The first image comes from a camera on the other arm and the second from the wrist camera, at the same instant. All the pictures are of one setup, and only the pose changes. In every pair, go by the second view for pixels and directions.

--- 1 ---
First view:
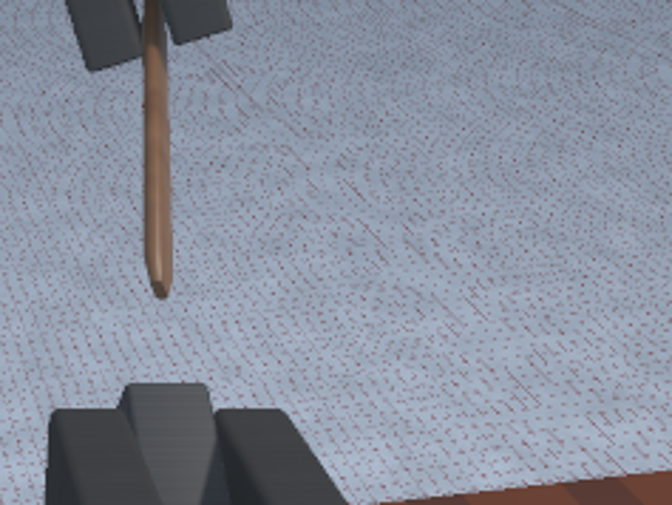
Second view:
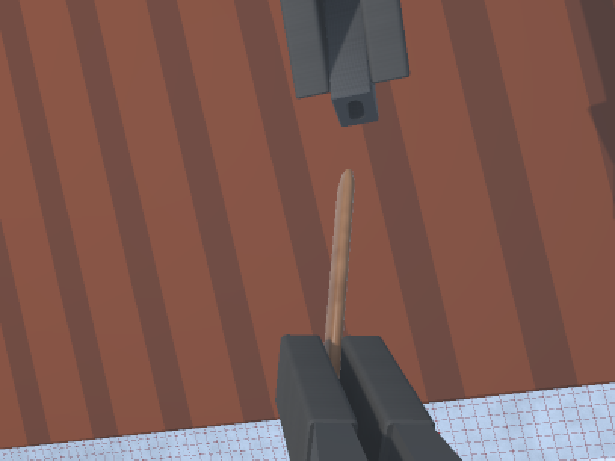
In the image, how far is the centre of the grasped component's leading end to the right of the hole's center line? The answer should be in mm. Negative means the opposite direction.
-4

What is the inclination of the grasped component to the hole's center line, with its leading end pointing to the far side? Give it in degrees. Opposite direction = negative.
-2

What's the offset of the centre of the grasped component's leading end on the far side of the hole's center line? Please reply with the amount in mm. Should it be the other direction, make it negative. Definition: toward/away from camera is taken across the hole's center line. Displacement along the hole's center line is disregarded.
0

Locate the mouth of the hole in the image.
[355, 110]

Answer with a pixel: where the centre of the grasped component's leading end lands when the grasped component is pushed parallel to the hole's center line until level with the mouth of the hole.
[342, 113]

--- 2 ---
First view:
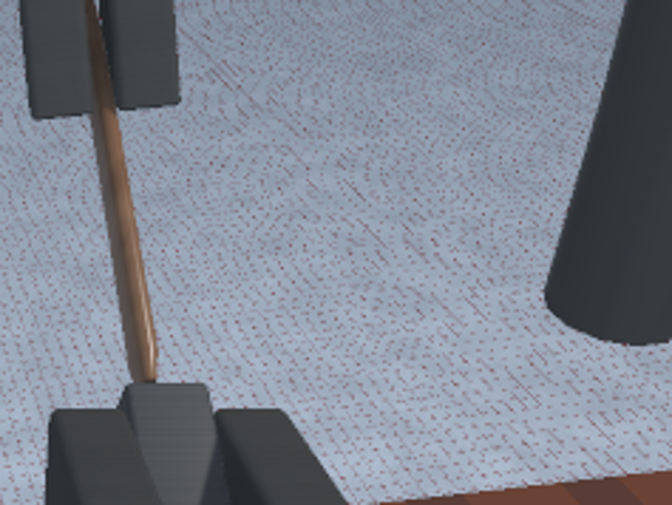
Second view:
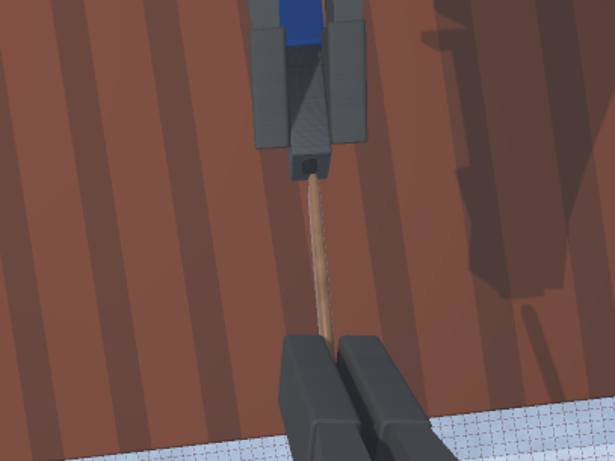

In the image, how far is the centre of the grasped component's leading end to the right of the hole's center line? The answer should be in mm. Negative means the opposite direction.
0

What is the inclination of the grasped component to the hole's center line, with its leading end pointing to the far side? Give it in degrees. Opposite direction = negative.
0

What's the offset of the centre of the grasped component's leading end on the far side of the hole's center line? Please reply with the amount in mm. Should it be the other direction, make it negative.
0

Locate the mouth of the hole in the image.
[310, 167]

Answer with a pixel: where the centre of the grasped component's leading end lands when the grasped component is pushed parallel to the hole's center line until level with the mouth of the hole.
[311, 167]

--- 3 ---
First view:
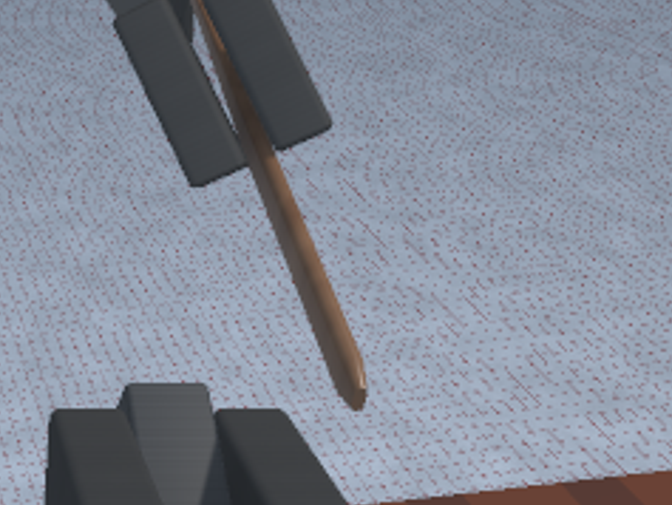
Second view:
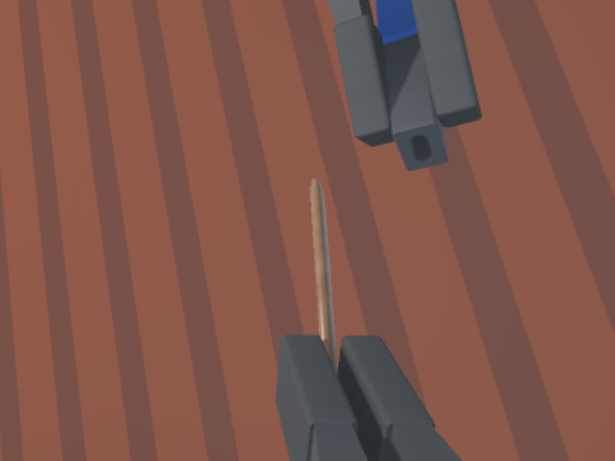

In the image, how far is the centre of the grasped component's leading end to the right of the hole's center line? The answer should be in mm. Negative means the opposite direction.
-28

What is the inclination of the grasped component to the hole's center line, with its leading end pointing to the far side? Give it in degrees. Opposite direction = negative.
-11

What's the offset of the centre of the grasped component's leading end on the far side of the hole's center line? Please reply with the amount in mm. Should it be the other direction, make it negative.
+9

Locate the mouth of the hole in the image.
[420, 148]

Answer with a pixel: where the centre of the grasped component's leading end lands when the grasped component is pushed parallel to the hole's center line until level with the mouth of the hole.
[316, 177]

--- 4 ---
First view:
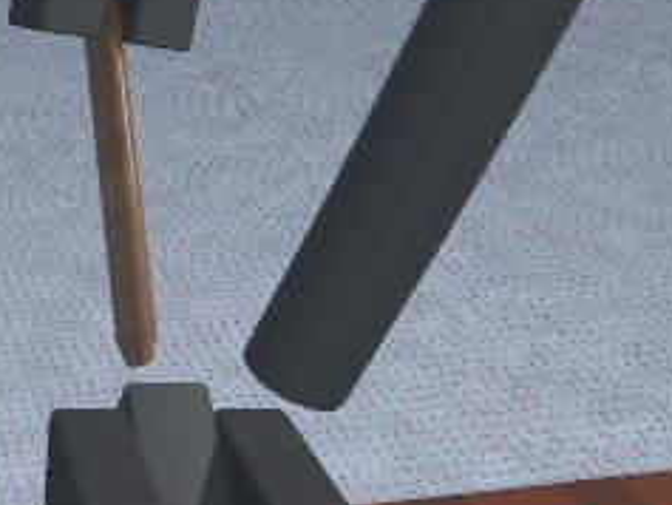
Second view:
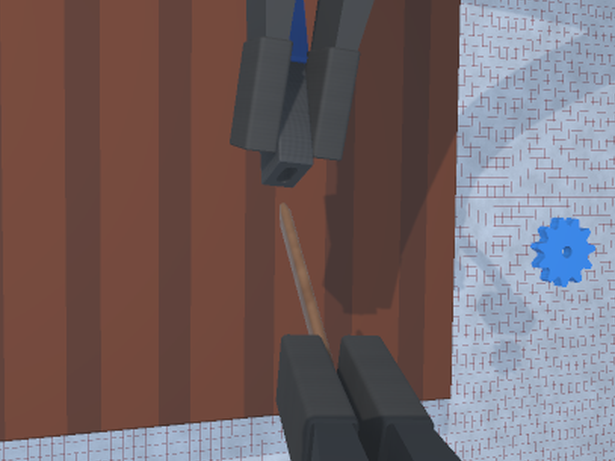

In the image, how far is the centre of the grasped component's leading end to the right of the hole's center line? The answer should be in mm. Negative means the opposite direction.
-2

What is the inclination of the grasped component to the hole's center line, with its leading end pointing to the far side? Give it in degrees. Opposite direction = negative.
+16

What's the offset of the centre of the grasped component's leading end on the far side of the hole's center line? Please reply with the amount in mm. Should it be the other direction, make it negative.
+4

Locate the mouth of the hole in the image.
[286, 175]

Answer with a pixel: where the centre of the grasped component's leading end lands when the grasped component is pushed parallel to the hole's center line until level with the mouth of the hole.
[280, 181]

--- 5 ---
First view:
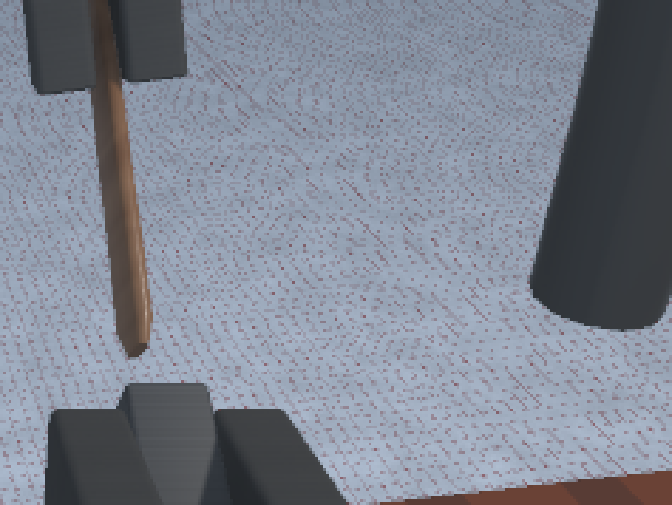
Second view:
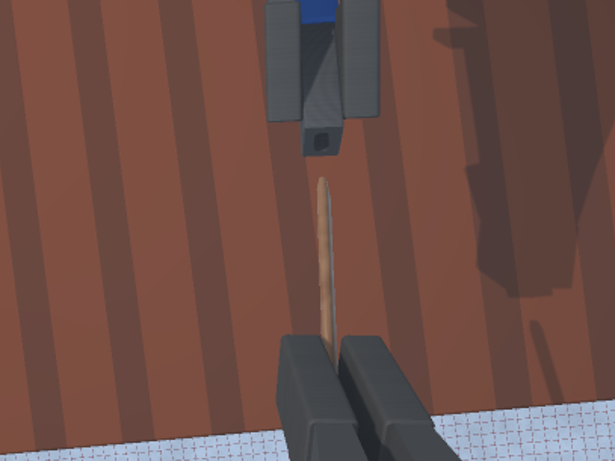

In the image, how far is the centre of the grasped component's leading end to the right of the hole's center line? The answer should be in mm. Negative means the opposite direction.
0

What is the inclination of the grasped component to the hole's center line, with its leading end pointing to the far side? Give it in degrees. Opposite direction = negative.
+1

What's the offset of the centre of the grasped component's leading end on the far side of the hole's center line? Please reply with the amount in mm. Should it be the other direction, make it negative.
+3

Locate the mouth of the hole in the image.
[322, 142]

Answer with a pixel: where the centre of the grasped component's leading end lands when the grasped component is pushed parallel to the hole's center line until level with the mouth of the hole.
[321, 148]
